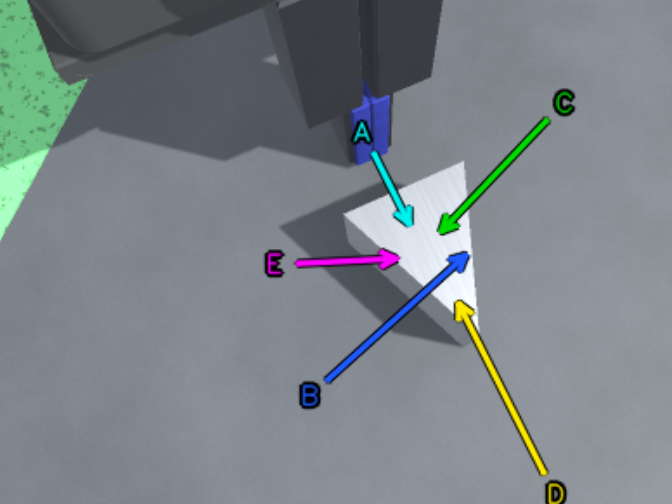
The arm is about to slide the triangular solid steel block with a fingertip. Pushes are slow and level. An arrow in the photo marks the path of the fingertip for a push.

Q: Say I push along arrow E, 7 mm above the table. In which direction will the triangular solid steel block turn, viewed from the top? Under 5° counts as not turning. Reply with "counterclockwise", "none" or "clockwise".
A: clockwise
